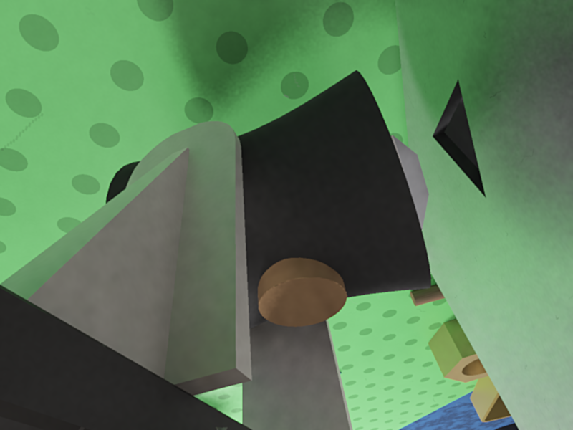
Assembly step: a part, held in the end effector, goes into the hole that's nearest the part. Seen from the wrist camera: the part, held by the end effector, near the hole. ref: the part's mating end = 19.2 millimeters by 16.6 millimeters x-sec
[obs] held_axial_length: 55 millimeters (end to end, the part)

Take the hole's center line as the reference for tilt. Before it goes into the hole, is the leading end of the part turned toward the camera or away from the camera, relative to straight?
toward
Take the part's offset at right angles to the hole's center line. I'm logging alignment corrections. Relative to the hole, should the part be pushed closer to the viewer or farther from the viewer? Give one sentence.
It should be pushed farther from the viewer.
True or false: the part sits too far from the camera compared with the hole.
False
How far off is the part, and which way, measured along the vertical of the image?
3.9 mm toward the bottom
